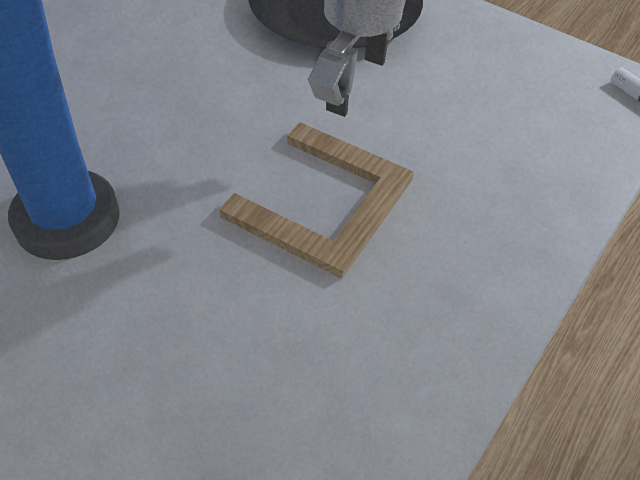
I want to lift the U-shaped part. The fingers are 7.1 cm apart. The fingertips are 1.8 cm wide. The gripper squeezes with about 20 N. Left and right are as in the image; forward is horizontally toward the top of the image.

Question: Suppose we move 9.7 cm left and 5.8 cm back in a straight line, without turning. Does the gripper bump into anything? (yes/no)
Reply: no
